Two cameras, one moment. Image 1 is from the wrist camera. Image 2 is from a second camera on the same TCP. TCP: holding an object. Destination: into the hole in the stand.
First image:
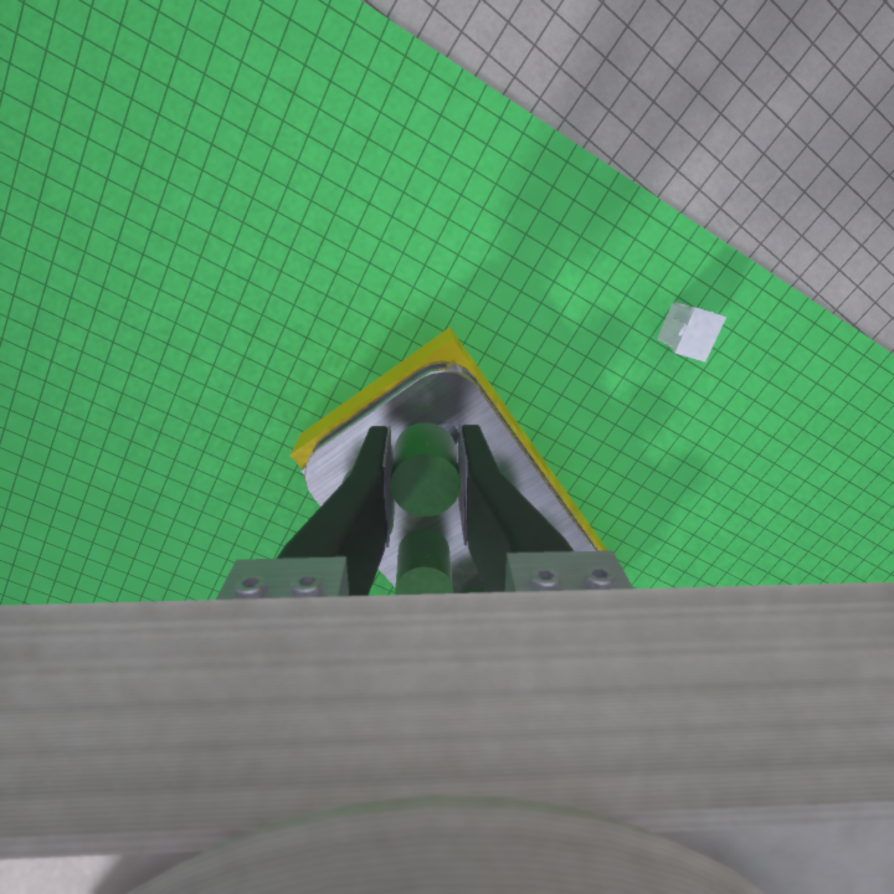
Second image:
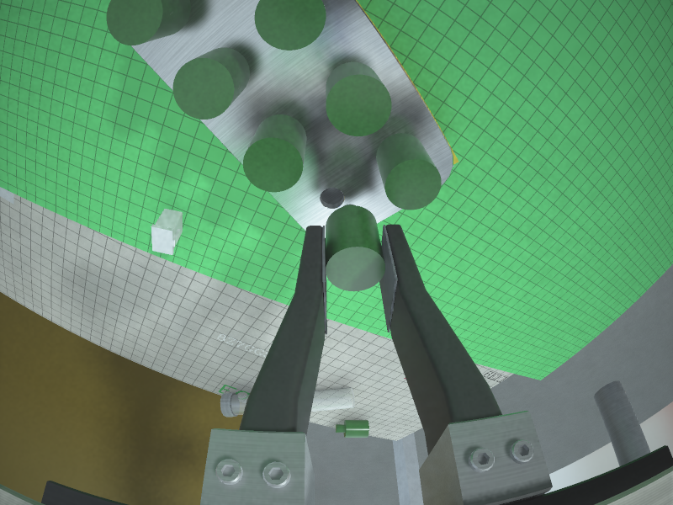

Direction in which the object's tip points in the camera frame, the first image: [-0.04, -0.39, 0.92]
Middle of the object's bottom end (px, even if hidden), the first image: [424, 440]
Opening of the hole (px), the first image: [444, 437]
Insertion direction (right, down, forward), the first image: [-0.04, -0.39, 0.92]
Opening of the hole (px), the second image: [332, 198]

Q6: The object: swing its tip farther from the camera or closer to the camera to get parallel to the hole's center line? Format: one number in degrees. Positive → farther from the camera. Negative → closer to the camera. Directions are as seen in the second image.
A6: 0

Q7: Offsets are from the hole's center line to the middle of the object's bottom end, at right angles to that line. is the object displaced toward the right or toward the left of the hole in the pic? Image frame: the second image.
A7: toward the right
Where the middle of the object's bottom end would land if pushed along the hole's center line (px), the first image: [424, 431]
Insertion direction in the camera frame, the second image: [-0.03, -0.63, 0.78]

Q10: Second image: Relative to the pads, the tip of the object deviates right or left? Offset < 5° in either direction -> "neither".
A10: neither
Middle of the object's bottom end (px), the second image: [349, 213]

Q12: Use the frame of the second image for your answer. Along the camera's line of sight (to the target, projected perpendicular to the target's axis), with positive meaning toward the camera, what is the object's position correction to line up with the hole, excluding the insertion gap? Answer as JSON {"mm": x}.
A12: {"mm": 2.6}

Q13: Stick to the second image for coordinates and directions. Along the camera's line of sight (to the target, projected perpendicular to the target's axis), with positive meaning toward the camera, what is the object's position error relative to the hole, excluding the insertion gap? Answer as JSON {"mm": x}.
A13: {"mm": -2.6}
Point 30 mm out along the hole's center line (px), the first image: [449, 478]
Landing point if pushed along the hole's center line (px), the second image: [348, 203]
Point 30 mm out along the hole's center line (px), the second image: [333, 246]
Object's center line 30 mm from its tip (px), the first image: [425, 483]

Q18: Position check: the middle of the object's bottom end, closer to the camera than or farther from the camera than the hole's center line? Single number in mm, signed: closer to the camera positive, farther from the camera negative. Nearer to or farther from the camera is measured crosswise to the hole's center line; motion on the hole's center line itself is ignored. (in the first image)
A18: 2.6

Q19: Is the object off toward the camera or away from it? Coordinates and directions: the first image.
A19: toward
